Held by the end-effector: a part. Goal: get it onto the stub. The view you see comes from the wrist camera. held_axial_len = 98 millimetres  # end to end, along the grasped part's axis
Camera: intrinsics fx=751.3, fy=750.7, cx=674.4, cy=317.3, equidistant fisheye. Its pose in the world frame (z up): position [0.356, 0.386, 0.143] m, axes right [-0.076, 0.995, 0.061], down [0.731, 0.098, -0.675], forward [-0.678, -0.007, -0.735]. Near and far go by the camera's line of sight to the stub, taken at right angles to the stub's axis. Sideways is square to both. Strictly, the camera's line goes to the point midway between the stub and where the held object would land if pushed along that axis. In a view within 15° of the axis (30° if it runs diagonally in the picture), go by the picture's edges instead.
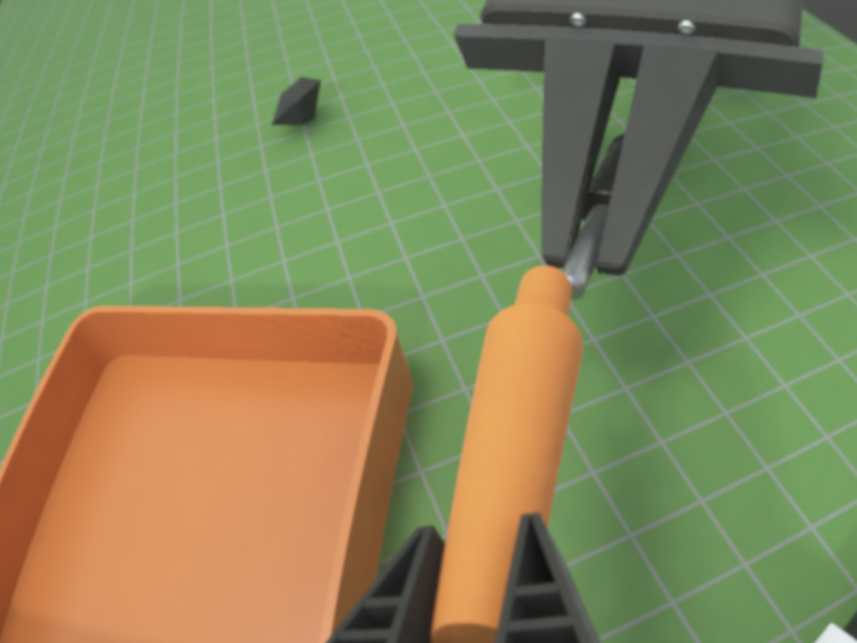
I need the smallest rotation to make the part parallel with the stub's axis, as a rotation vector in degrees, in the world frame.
[2, 6, -10]
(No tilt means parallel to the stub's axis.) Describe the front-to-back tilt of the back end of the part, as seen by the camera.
Leaning toward the camera
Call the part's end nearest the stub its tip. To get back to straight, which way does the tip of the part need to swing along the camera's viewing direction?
Toward the camera
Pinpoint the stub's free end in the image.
(568, 291)
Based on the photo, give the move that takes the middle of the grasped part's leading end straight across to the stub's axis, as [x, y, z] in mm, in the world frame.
[1.1, 3.5, -6.0]
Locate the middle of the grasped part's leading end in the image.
(546, 288)
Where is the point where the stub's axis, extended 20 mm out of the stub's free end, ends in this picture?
(546, 342)
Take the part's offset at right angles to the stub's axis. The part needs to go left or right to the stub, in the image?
Right
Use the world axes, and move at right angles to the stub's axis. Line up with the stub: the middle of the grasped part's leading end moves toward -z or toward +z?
-z
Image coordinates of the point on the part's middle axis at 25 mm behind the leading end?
(533, 349)
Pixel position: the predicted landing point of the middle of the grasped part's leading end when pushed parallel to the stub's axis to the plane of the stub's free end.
(555, 270)
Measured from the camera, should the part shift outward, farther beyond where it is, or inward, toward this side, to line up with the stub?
Outward
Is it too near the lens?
Yes
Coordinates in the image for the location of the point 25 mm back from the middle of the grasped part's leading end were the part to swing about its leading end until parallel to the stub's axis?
(514, 356)
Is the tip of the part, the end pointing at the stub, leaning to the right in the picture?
No
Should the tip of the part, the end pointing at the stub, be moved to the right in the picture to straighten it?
Yes
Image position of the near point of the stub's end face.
(572, 284)
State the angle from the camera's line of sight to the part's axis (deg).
33°
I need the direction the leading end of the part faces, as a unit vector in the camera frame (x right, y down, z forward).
[-0.02, -0.56, 0.83]
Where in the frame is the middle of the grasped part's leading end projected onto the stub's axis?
(560, 309)
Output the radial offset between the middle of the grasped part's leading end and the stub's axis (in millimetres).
7.0 mm
